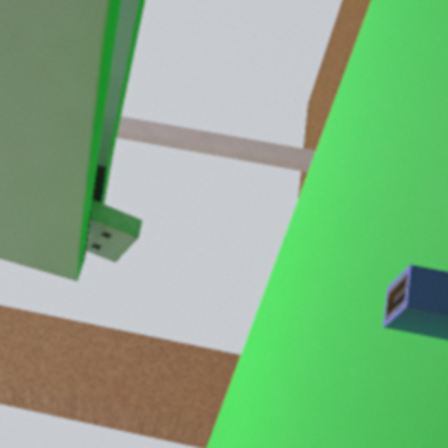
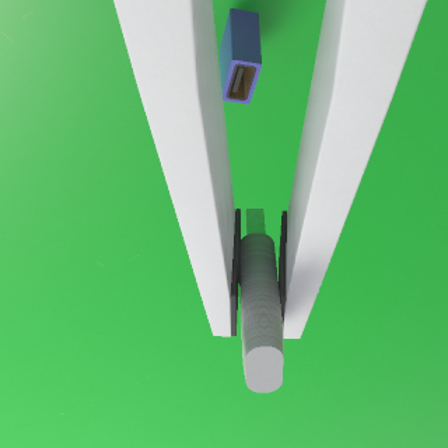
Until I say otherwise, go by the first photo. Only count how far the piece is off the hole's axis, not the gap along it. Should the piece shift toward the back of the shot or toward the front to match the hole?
Toward the back
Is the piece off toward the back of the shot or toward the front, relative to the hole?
Toward the front
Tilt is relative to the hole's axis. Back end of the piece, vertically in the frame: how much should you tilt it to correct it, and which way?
11°, down
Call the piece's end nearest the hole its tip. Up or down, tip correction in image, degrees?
Up 11°
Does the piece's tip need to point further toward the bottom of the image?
No
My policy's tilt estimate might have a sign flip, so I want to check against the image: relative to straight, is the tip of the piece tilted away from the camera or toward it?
The tip is tilted away from the camera.
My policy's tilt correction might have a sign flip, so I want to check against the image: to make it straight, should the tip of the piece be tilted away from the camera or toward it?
The tip should be tilted toward the camera.
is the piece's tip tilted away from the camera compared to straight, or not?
yes
